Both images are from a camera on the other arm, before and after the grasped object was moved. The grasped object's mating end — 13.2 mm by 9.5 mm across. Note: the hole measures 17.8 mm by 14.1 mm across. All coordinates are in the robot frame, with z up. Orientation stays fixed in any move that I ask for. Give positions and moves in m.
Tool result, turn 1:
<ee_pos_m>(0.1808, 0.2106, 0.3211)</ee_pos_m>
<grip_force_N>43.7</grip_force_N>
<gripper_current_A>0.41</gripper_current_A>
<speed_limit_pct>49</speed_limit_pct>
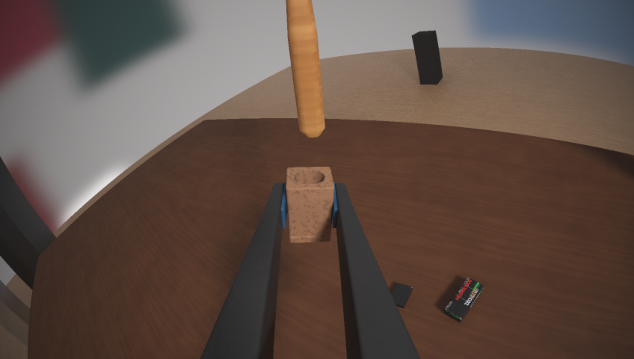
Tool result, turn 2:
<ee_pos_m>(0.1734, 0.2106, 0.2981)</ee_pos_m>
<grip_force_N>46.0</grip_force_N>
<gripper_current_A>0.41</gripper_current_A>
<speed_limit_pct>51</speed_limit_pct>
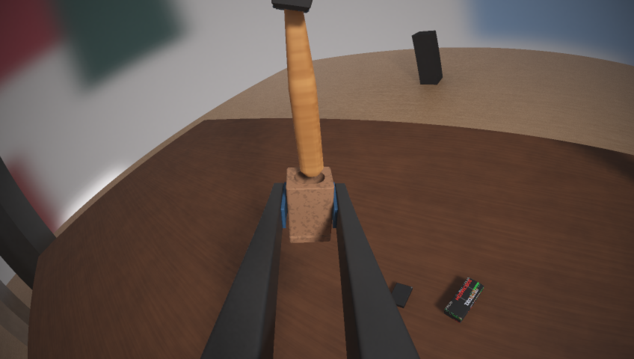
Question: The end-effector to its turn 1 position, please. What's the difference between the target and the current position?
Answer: (0.0074, 0.0000, 0.0230)
